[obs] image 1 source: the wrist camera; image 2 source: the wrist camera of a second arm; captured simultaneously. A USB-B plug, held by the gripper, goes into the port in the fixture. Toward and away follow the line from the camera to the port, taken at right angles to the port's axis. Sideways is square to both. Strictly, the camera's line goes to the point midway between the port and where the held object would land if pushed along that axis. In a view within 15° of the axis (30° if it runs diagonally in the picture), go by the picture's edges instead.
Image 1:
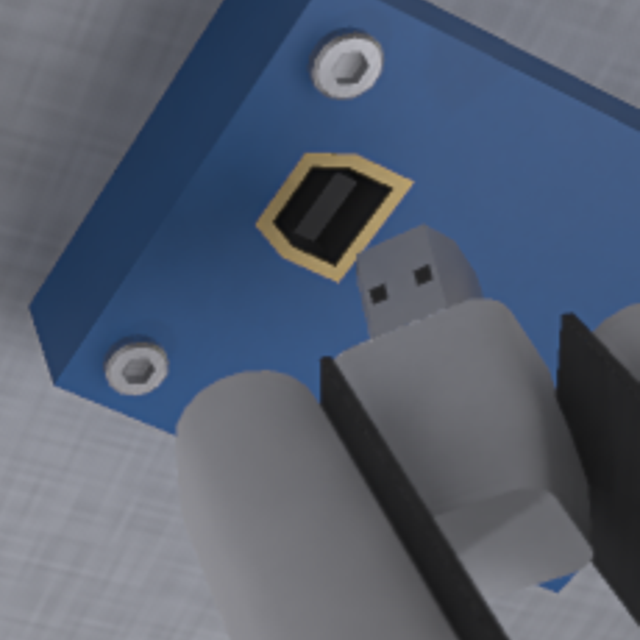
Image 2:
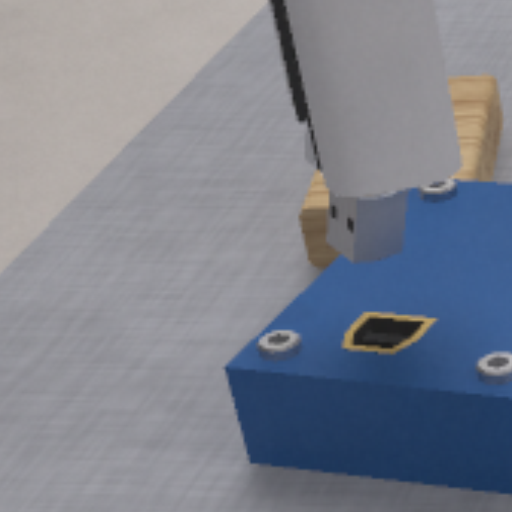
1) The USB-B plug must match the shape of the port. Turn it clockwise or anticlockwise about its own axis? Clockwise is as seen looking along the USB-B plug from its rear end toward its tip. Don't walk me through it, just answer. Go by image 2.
anticlockwise

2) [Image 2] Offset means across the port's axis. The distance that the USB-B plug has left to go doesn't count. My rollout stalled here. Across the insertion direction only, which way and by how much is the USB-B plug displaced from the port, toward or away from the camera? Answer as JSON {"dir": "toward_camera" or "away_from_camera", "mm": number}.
{"dir": "away_from_camera", "mm": 2.5}

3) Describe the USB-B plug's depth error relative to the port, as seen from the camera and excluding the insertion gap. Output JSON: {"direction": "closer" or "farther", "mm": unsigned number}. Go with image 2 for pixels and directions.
{"direction": "farther", "mm": 2.5}

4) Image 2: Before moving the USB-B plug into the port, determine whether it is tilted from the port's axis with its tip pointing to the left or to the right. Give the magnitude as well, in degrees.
13° left

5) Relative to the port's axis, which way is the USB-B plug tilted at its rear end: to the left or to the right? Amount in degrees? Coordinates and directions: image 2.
13° right

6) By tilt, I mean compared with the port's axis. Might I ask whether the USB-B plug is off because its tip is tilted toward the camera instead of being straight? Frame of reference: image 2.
No

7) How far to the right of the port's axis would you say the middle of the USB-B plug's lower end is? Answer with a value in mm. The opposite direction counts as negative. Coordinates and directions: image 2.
-0.6
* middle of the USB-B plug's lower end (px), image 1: (408, 265)
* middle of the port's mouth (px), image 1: (328, 211)
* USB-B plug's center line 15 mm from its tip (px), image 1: (443, 398)
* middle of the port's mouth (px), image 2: (384, 333)
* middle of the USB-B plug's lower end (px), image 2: (361, 246)
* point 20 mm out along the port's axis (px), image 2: (356, 200)
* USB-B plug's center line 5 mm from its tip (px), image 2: (364, 215)
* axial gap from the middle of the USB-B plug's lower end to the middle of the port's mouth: 12.2 mm
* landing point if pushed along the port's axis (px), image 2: (378, 325)
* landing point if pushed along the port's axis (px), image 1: (357, 201)
